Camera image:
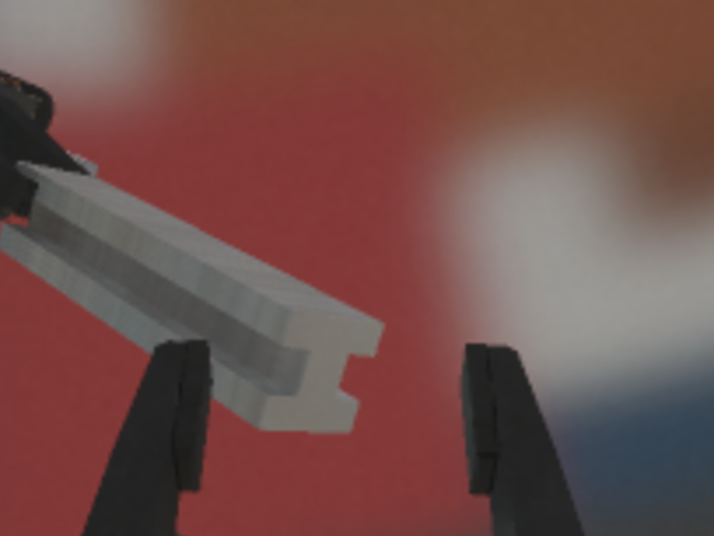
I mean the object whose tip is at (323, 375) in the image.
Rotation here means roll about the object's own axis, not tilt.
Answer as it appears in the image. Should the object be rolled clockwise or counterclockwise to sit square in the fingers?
Clockwise
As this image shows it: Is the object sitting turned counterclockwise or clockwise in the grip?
Counterclockwise
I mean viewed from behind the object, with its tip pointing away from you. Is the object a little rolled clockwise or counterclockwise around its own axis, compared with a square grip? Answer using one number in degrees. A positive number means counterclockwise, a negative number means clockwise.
-8.2
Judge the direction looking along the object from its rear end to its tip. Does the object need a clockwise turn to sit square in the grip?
No
